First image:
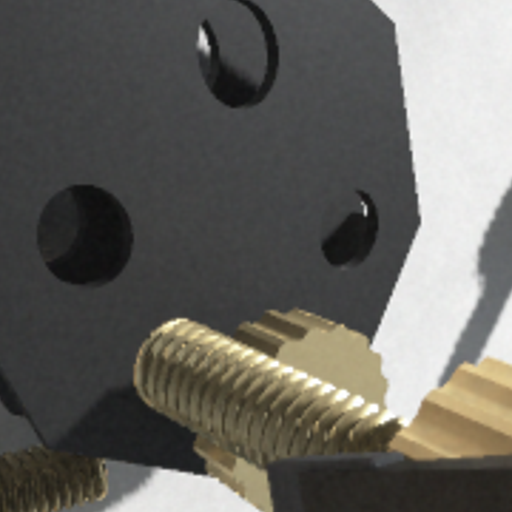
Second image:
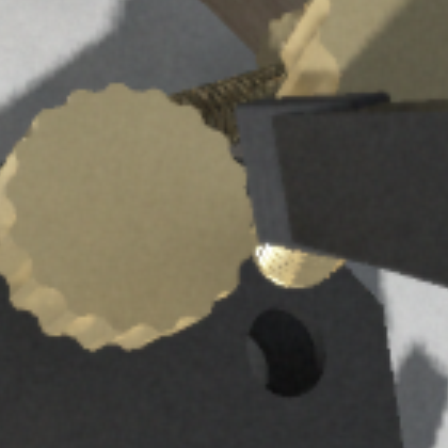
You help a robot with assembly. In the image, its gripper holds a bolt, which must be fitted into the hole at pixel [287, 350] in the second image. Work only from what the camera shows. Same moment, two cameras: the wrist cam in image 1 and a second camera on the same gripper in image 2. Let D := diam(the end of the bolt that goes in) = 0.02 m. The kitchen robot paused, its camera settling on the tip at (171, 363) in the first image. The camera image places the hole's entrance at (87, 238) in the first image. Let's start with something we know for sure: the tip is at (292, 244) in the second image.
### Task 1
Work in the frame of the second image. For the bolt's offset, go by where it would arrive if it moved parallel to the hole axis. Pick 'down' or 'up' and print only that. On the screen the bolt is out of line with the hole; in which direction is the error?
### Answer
up
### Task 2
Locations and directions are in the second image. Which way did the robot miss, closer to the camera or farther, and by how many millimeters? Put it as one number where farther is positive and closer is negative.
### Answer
-5.0 mm
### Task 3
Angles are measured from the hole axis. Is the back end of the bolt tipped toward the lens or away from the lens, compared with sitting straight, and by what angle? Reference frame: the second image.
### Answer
Toward the lens, 11°
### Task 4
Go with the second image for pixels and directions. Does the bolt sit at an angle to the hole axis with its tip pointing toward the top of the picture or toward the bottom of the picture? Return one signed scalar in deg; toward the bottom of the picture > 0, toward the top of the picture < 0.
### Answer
5
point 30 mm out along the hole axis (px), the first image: (154, 264)
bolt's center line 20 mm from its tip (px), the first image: (238, 398)
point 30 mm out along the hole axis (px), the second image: (358, 323)
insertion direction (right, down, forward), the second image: [-0.50, 0.39, 0.77]
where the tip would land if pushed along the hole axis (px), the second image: (235, 276)
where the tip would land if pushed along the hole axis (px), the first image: (112, 330)
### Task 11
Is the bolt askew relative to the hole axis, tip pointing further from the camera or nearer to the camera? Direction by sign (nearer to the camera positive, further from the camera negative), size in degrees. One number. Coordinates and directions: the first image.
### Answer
12
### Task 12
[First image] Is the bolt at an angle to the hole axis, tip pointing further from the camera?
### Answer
no
